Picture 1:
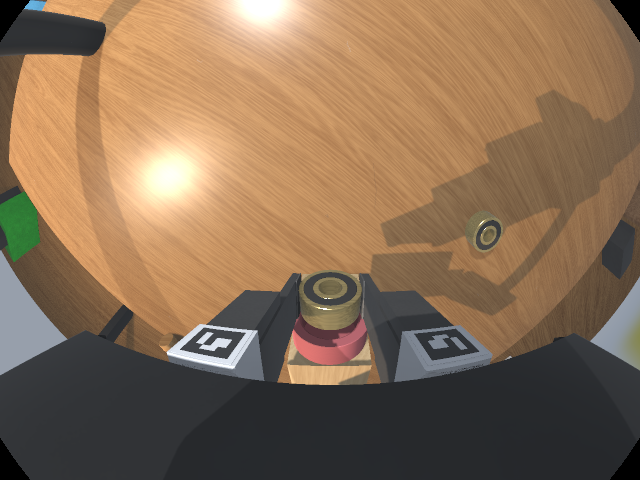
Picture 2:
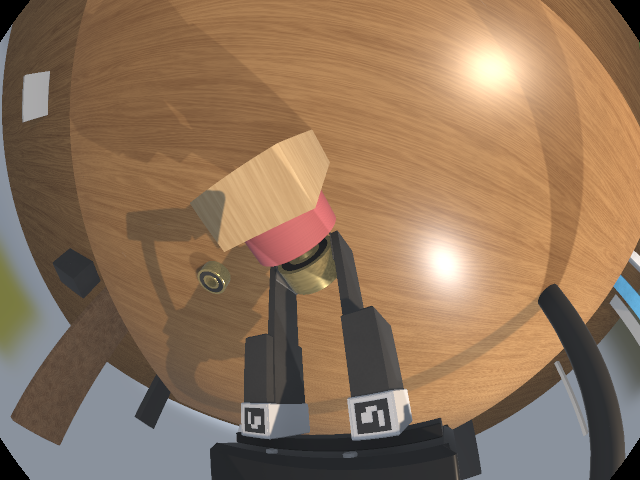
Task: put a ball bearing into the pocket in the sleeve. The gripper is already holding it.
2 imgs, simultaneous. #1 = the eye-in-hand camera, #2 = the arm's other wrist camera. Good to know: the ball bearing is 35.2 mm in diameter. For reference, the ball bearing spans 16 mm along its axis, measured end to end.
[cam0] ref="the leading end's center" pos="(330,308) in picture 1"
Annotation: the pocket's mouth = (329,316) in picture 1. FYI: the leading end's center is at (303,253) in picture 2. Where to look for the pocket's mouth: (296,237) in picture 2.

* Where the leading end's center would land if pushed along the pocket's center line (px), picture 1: (330,319)
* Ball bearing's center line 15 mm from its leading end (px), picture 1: (330,288)
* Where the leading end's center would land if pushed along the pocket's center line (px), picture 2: (295,239)
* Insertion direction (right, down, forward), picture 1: [0.02, 0.89, 0.46]
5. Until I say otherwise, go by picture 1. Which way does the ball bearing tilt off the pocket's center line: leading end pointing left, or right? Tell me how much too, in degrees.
0°
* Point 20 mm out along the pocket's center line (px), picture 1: (330,292)
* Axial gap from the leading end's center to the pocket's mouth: 9.7 mm
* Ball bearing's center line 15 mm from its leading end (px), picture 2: (316,272)
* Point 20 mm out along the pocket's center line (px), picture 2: (313,263)
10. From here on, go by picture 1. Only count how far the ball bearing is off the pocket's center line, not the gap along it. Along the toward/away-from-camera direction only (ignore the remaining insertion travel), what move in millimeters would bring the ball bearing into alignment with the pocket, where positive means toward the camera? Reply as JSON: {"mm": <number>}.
{"mm": -2.6}
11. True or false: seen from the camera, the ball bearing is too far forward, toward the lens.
True
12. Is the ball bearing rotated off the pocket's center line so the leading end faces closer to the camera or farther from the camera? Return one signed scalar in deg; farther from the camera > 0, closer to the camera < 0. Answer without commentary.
0
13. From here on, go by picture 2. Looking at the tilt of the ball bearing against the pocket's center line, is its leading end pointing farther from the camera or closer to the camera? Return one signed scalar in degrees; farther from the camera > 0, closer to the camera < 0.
0
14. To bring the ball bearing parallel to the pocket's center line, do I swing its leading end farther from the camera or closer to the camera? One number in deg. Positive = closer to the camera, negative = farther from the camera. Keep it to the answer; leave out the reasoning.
0
